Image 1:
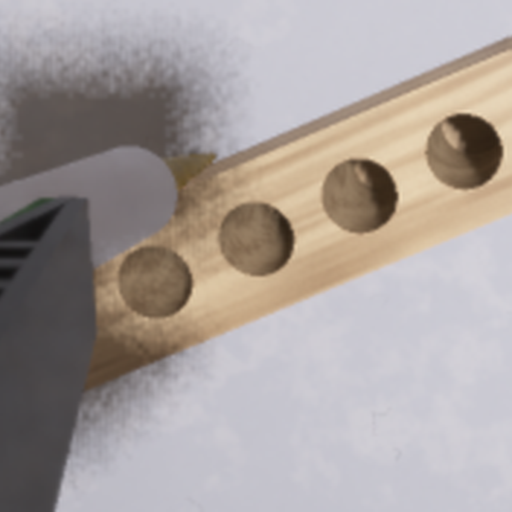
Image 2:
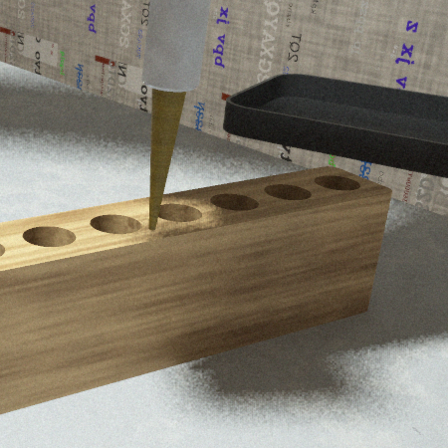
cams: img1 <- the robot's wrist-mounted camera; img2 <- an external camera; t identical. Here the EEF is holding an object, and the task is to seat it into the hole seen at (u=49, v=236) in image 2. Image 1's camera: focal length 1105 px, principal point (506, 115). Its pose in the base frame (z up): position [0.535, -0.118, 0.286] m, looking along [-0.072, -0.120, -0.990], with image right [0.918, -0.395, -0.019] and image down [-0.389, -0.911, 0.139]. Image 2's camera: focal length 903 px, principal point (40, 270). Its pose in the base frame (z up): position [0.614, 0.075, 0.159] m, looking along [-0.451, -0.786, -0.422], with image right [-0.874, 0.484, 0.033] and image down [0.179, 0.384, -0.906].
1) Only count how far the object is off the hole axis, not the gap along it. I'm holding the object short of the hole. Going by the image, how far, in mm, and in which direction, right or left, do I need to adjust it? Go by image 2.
31.6 mm, left

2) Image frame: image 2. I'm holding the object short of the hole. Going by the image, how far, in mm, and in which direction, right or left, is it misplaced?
31.6 mm, right

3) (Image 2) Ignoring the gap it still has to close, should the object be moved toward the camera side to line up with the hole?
No

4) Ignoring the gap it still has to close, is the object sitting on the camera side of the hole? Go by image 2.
Yes

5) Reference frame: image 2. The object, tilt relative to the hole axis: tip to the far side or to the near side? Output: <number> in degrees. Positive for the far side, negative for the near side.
2.0

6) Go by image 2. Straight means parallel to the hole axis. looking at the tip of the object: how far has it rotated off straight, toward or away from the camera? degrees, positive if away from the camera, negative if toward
+2.0°

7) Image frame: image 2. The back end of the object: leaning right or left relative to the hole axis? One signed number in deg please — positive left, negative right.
-1.5

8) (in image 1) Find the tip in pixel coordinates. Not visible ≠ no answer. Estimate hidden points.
(211, 156)

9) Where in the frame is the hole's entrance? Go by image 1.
(359, 195)

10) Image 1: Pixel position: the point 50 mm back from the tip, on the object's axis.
(120, 197)

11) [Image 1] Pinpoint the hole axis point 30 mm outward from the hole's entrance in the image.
(336, 229)

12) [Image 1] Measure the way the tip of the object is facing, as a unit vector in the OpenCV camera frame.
[0.04, -0.10, 0.99]

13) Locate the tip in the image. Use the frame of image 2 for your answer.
(152, 228)

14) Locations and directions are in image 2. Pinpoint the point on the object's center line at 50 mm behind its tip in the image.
(172, 66)

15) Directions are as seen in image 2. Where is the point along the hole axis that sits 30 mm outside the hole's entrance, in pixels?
(52, 144)

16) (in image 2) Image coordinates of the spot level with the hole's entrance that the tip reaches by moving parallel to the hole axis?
(150, 247)

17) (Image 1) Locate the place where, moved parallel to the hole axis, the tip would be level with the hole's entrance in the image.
(219, 151)
